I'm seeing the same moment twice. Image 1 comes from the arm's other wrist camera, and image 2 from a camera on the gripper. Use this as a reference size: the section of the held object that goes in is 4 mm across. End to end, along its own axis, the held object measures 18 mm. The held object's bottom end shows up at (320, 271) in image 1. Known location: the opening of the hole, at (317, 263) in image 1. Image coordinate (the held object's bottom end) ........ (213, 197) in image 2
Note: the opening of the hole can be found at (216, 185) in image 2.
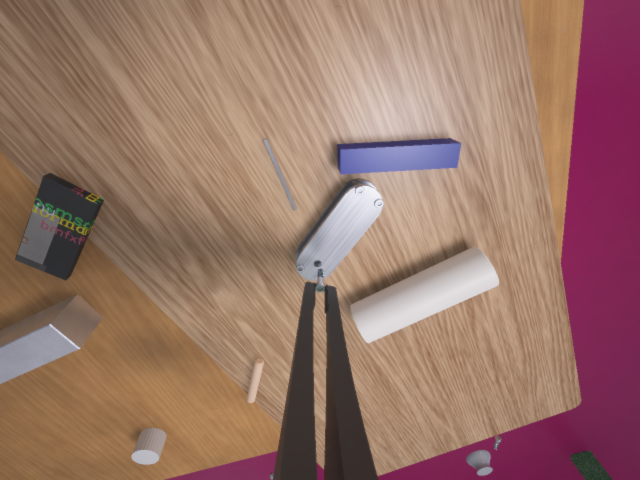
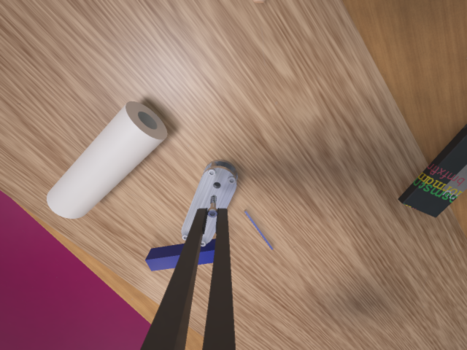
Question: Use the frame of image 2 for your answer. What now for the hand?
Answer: Tilt the held object's back end 6 deg left, pivoting on its tip. Move the held object 2.4 mm to the near side. Then slide it straight in.
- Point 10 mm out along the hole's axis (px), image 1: (318, 272)
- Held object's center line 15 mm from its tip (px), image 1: (320, 285)
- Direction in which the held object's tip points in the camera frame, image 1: [0.02, -0.46, 0.89]
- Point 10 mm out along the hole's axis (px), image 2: (215, 192)
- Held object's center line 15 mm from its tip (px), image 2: (212, 210)
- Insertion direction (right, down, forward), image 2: [0.07, -0.46, 0.89]
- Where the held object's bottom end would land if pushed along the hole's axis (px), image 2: (216, 188)
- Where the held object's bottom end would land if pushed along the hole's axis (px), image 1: (319, 260)
